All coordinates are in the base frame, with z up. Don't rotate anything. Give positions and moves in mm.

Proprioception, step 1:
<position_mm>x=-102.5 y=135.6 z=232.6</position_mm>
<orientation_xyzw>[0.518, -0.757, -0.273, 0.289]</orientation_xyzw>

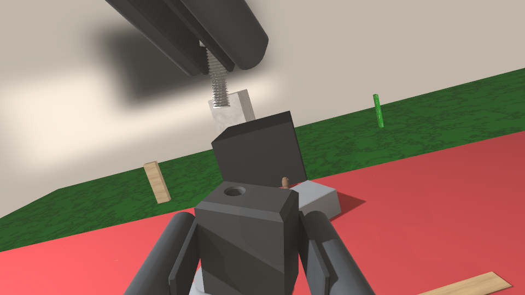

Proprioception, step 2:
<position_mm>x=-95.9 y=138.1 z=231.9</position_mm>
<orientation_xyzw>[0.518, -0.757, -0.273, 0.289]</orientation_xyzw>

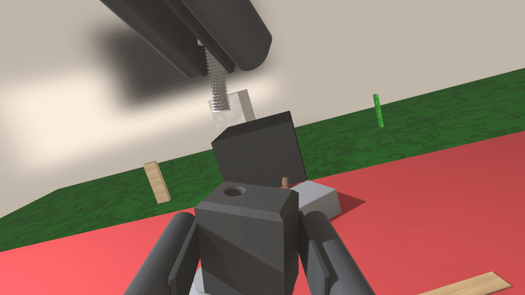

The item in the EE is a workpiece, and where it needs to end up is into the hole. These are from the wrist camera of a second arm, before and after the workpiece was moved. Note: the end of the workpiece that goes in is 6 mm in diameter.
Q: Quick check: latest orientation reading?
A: [0.518, -0.757, -0.273, 0.289]
